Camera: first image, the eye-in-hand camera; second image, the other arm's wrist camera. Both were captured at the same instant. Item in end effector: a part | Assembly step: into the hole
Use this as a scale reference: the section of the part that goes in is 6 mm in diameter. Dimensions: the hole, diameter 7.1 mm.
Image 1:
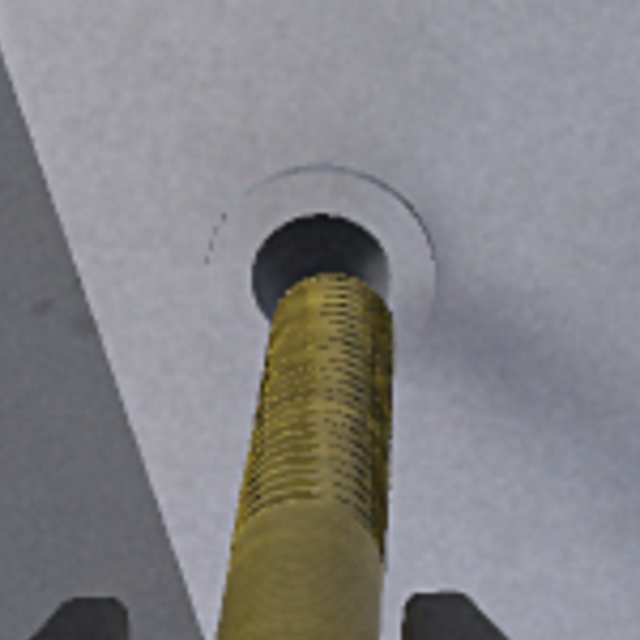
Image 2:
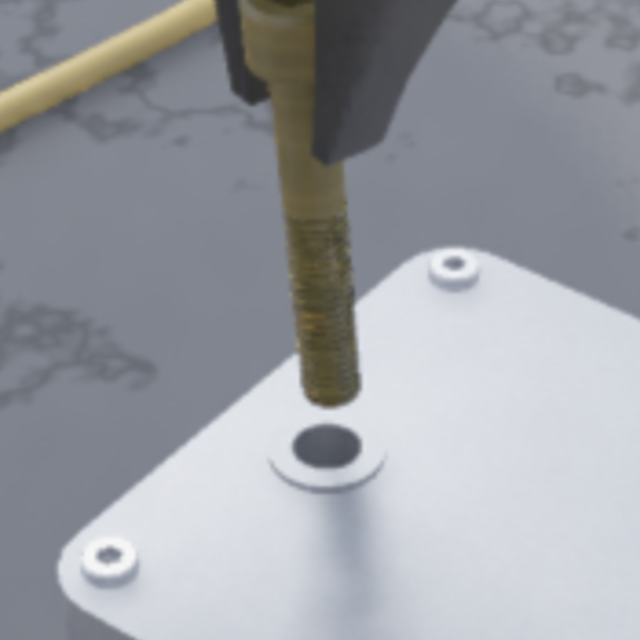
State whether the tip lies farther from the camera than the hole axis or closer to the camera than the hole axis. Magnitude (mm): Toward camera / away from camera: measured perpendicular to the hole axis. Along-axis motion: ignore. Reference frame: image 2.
0 mm

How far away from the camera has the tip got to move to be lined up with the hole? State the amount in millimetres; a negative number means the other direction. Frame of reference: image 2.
0

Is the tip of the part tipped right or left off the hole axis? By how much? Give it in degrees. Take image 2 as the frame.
Right, 3°

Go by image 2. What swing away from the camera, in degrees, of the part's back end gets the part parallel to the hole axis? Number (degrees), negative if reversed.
-1
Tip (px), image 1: [333, 329]
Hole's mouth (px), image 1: [321, 279]
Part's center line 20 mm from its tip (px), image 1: [308, 547]
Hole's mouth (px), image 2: [326, 446]
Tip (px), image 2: [332, 391]
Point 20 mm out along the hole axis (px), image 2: [323, 282]
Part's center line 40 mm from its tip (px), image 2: [297, 17]
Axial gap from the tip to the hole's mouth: 7 mm
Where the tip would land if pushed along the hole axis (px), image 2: [332, 448]
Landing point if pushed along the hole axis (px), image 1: [333, 274]
